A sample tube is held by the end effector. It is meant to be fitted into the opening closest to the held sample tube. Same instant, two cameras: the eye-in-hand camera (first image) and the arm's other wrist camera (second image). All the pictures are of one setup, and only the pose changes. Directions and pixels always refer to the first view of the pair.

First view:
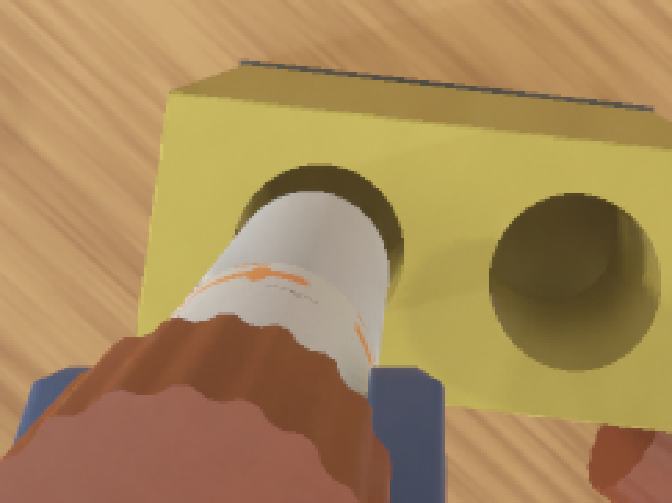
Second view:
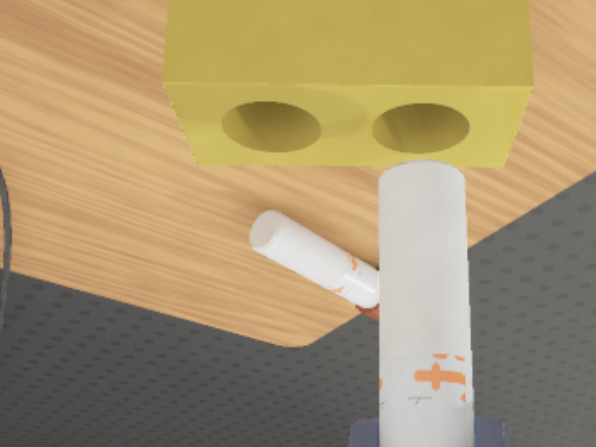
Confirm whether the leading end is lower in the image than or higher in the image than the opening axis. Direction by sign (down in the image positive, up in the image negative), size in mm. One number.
0.0

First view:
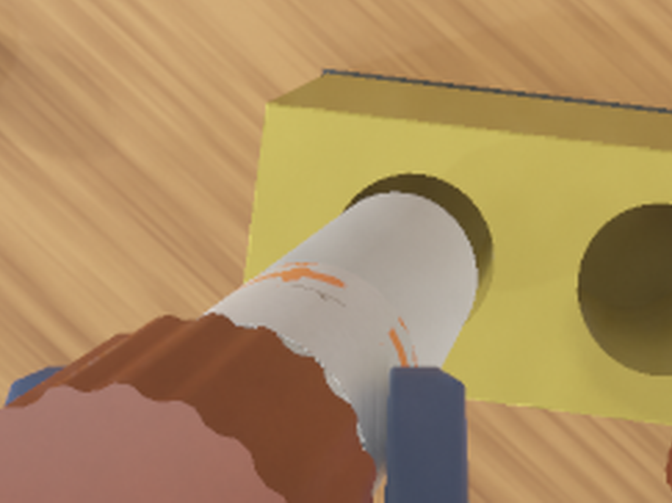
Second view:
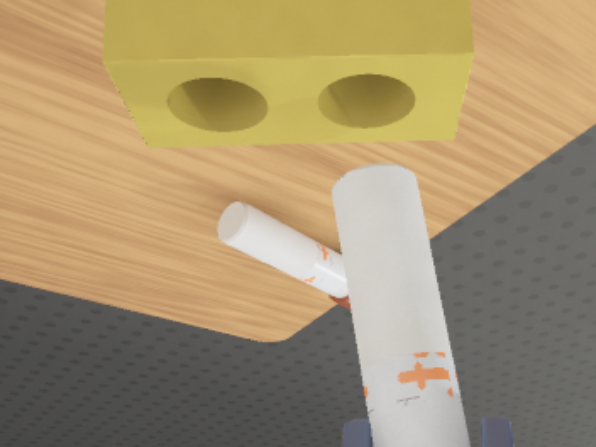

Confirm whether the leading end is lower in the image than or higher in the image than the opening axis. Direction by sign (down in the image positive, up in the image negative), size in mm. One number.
-1.8

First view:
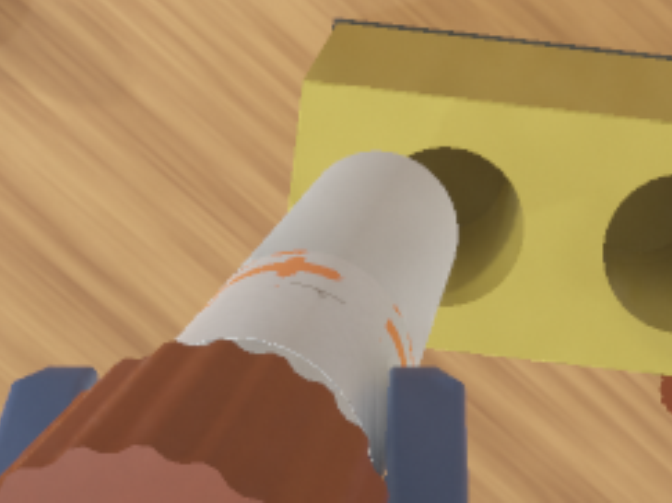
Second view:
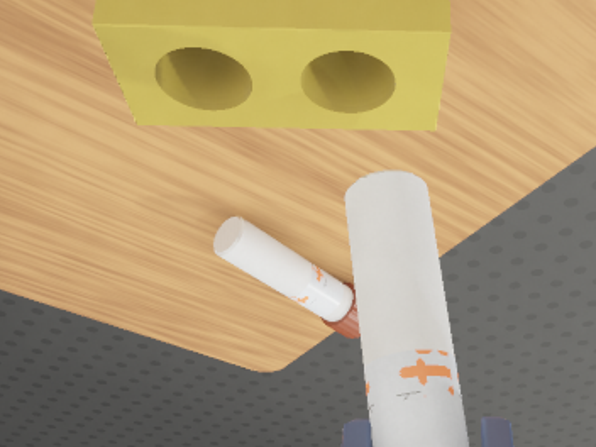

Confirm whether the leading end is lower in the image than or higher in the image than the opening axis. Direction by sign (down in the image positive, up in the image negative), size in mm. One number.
-6.0

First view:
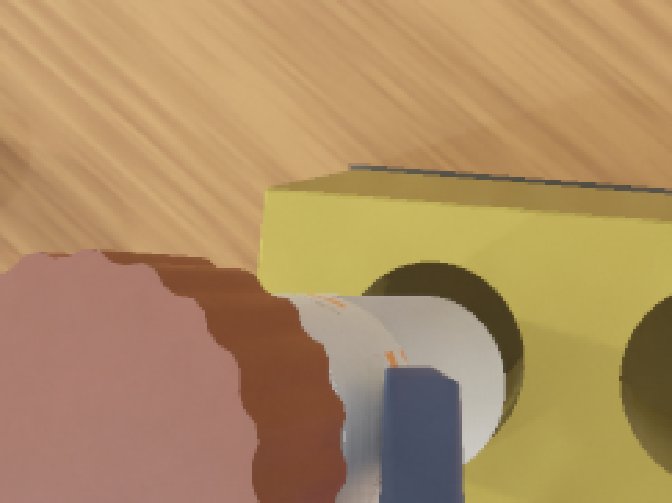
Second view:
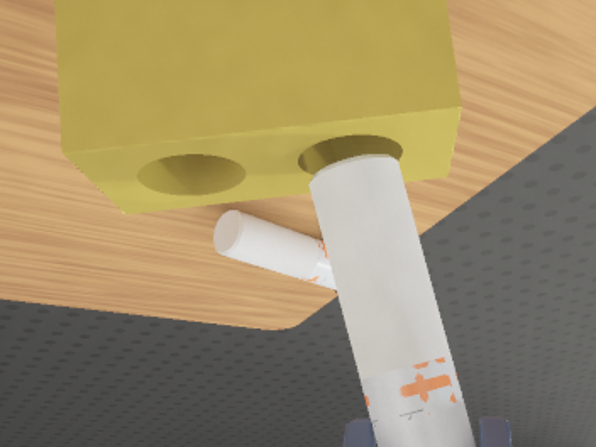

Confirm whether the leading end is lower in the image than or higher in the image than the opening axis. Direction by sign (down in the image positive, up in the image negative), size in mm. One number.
1.8

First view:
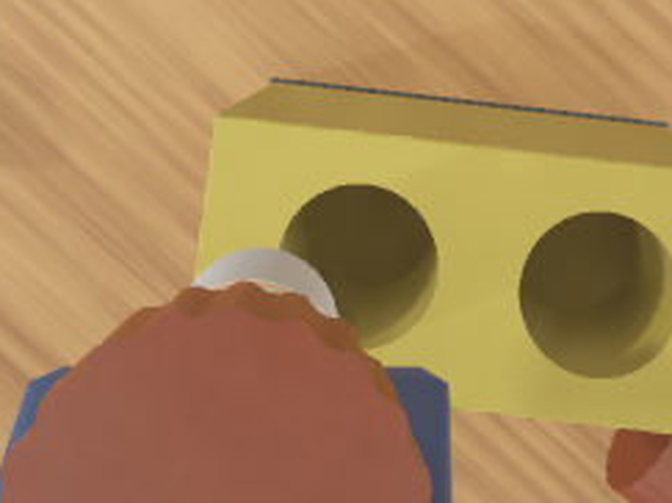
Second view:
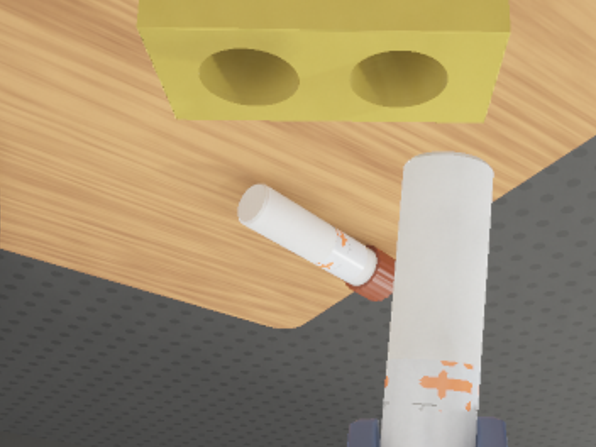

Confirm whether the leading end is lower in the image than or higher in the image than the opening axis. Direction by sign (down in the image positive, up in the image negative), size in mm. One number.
2.5
